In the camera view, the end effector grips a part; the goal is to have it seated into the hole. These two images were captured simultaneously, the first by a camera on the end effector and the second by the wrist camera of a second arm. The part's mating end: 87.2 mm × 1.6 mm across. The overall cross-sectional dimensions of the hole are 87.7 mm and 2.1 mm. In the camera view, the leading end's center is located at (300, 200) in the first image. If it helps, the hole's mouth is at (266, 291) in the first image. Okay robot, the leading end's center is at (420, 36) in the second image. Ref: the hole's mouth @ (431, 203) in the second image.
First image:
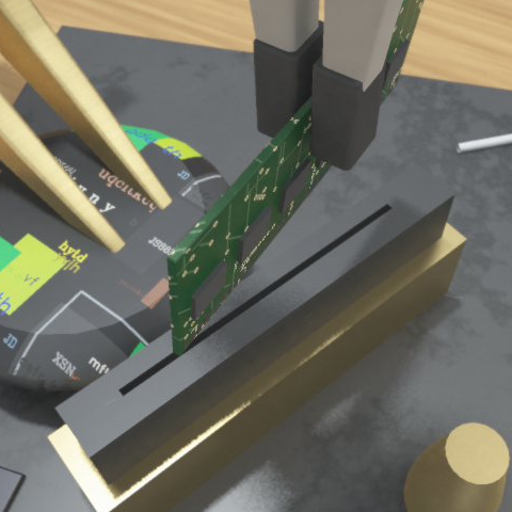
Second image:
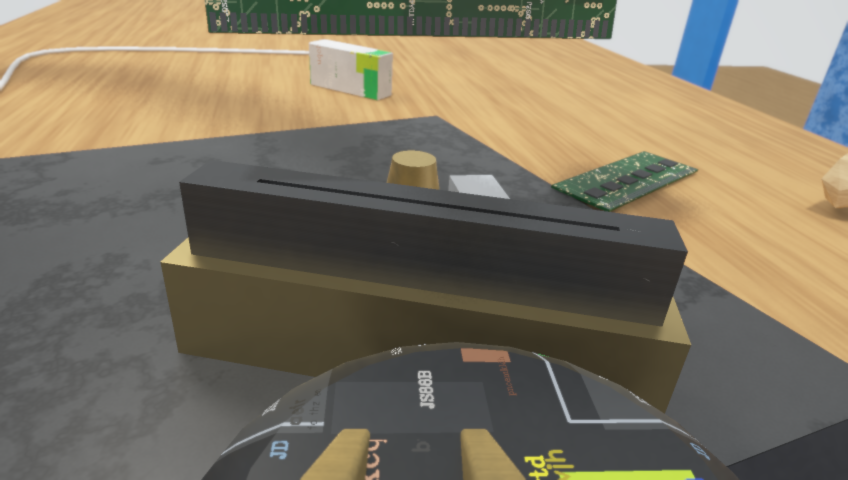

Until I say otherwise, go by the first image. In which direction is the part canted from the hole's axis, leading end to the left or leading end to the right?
Left
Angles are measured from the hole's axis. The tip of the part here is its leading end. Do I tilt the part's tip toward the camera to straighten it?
Yes.
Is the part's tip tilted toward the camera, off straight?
No.
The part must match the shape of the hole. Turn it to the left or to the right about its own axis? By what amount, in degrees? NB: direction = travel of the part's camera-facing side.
Left, 18°
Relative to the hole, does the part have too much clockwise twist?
No.
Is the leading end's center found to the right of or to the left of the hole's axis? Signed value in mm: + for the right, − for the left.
8.0
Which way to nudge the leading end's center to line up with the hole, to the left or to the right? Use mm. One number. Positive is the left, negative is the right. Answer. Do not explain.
8.0
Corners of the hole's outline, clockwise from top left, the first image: (124, 385), (382, 206), (388, 211), (129, 392)
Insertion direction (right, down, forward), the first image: [0.00, 0.56, 0.83]
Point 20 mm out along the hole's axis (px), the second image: (437, 122)
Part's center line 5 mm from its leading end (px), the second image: (420, 11)
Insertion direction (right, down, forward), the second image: [-0.06, 0.87, 0.49]
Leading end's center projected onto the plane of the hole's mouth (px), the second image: (411, 191)
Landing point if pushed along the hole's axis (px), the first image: (297, 292)
